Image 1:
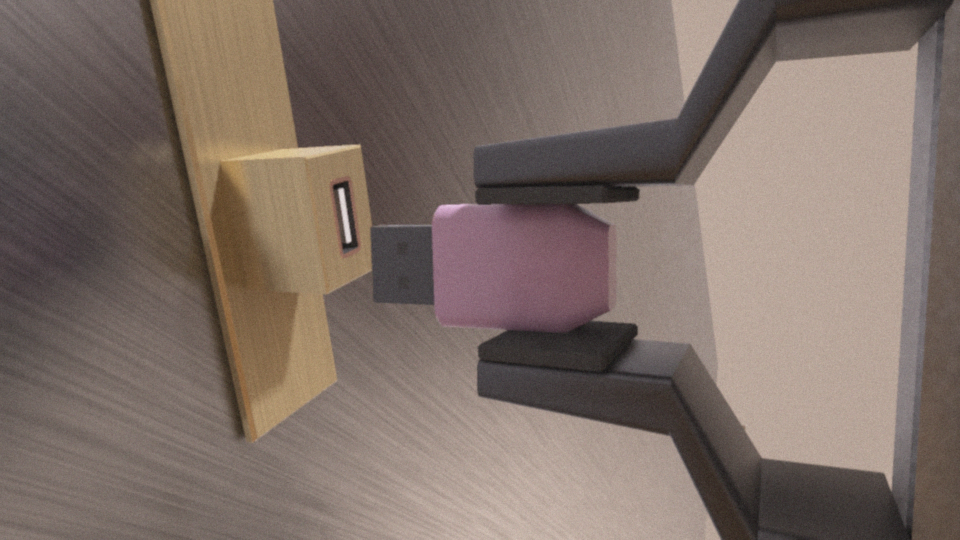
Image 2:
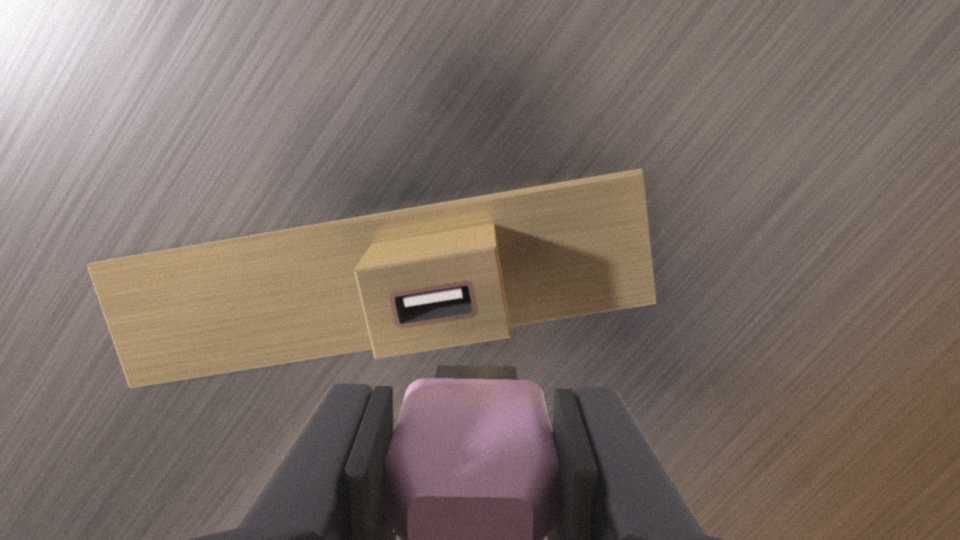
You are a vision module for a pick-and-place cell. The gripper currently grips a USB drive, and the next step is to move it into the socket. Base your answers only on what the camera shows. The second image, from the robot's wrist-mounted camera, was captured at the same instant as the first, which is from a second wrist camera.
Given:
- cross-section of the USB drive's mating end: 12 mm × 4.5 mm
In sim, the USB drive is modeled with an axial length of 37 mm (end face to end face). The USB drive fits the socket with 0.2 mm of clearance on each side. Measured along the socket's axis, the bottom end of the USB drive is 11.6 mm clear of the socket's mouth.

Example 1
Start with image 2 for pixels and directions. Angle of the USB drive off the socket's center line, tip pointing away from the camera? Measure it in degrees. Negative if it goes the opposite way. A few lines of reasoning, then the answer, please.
If it were straight, the USB drive would be seen about 25° from end-on
It's seen about 22° from end-on
Its tail end leans 25 - 22 = 3° closer to the camera, so its tip points farther from the camera
=> +3

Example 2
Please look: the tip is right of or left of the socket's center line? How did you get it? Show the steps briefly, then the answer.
Tip at [475, 379], socket at [433, 304]
Gap along the axis ≈ 11.6 mm
Pushed straight in, it lands at [476, 349]
Its miss has a component of 47.1 px right
Scale that way ≈ 6.03 px/mm
Offset = 47.1 / 6.03 = 7.8 mm
=> Right

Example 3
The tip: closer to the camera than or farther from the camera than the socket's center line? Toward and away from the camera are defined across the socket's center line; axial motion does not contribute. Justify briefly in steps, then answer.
Image 2: tip at [475, 379], socket at [433, 304]
Image 1: tip at [377, 263], socket at [345, 217]
Let g be the gap along the axis, d the offset away from image 2's camera, and s the offset to the right in image 2
s ≈ 7.8 mm
In image 2 it looks 9.6 mm out along the axis: 0.33 g + 0.94 d - 0.11 s = 9.6
In image 1 it looks 4.9 mm out along the axis: 0.8 g - 0.59 d - 0.03 s = 4.9
Solving: g = 11.6 mm, d = 7.0 mm
=> Farther

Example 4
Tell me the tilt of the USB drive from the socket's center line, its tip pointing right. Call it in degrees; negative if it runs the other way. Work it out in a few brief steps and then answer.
Tip at [475, 379]
30 mm back along its center line: [471, 487]
If it were straight, that would be at [474, 502]
The difference has a component of 4.2 px left
At about 9.53 px/mm, that's 4.2 / 9.53 = 0.4 mm
Its tail end leans asin(0.4 / 30) = 1° that way, so its tip points right
=> +1

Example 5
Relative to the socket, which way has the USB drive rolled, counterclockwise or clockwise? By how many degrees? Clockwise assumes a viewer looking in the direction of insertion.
11° clockwise

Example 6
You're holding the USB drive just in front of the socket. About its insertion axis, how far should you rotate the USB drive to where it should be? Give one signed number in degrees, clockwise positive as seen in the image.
-11°

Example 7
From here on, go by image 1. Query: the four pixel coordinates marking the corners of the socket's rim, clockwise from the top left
[331, 184], [348, 179], [358, 247], [342, 254]

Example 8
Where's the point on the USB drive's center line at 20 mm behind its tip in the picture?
[496, 265]

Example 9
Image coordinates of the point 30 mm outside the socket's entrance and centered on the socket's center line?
[502, 216]

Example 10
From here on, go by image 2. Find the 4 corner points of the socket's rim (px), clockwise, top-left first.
[393, 296], [468, 284], [473, 312], [399, 324]

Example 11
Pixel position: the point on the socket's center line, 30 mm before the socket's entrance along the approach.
[416, 385]

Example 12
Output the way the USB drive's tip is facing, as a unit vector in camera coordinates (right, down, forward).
[0.01, -0.21, 0.98]

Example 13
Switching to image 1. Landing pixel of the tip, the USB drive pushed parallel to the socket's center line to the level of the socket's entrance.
[319, 261]

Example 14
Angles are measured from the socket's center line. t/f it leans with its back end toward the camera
false

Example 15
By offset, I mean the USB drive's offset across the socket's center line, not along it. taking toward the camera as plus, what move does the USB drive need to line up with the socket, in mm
-7.2 mm

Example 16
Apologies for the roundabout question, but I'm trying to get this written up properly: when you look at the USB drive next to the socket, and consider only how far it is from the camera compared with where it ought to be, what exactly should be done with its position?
Move it farther from the camera
